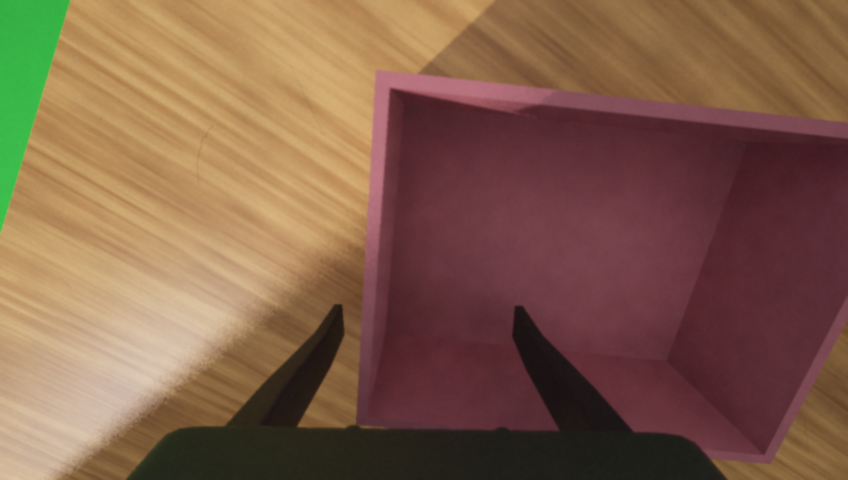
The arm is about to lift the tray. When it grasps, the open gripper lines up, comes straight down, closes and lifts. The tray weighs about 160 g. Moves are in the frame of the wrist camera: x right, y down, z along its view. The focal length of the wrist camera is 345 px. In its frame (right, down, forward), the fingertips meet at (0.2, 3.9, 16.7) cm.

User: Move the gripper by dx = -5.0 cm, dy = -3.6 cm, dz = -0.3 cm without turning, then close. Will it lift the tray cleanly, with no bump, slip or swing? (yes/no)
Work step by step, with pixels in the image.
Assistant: Open fingertips: (238, 245) and (410, 246)
Their height above the table: 0.5 cm
Way in: clear.
The fingers overlap it by 5.4 cm from their tips.
Width at the pads: 0.5 cm
Once gripped, the pads press on it head-on.
Weight: about 160 g
Center of mass: (564, 260), 7.7 cm horizontally from the middle of where it's gripped
The pads can hold that.
Answer: yes
